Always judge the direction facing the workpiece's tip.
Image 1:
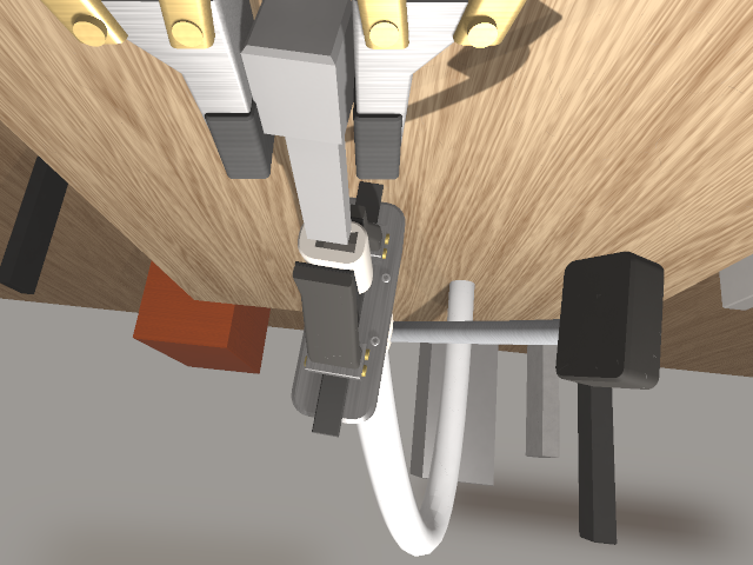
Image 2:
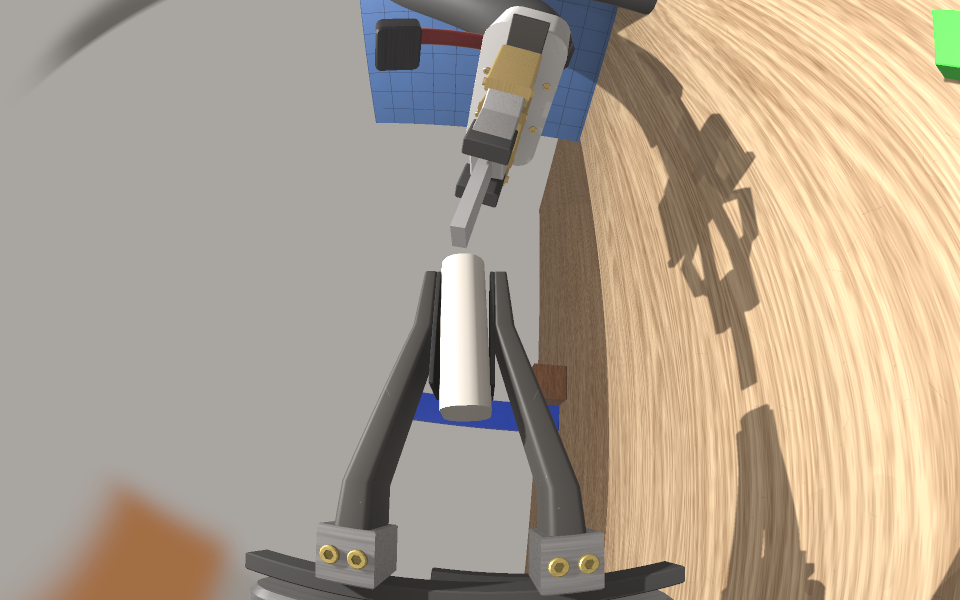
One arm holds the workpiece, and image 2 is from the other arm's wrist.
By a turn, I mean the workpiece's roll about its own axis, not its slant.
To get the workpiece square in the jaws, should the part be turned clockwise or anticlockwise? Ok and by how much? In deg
10° clockwise

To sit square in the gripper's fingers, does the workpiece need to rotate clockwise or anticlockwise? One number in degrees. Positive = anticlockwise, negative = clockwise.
-10
